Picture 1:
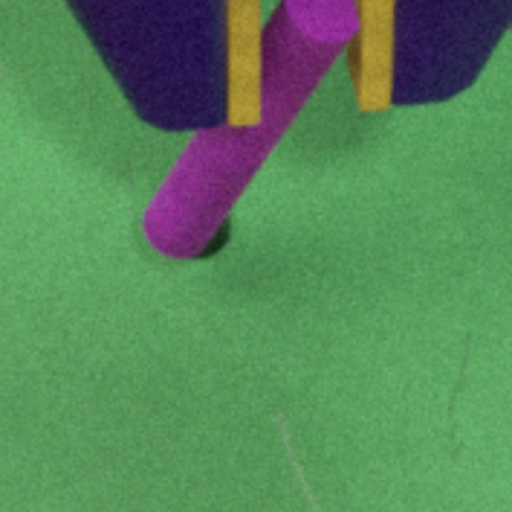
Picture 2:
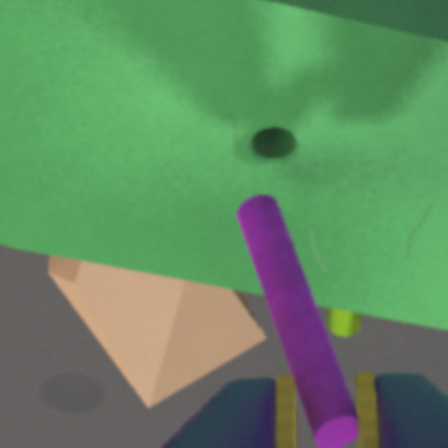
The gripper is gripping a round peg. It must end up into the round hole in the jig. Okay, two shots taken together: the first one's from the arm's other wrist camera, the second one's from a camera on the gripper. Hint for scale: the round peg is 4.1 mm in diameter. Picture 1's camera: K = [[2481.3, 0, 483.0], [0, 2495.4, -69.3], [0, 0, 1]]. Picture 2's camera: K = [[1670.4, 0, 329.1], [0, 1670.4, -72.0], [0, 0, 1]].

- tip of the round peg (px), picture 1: (176, 226)
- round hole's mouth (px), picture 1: (196, 224)
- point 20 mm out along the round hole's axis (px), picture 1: (208, 75)
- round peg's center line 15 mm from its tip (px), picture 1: (255, 108)
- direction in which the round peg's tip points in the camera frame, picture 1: [-0.38, 0.52, 0.77]
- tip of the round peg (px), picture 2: (257, 210)
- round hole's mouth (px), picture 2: (274, 145)
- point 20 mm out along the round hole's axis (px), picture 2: (275, 308)
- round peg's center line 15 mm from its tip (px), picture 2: (301, 330)
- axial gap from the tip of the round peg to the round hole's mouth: 6.0 mm
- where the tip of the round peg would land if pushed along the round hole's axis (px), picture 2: (257, 164)
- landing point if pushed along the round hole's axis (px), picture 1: (174, 266)
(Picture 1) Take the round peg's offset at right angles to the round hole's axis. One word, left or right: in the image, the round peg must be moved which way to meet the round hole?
right
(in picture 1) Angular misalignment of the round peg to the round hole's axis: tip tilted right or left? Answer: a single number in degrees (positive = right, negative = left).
-15
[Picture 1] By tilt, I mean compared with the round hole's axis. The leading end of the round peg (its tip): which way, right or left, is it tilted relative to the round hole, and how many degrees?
Left, 15°
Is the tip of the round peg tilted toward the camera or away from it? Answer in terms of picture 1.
toward
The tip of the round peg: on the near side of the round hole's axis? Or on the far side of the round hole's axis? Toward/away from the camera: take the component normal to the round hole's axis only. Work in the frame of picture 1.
near side
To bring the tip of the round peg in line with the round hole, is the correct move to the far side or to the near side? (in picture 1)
far side
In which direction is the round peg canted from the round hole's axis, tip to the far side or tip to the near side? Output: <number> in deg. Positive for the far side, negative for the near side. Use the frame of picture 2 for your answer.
+1
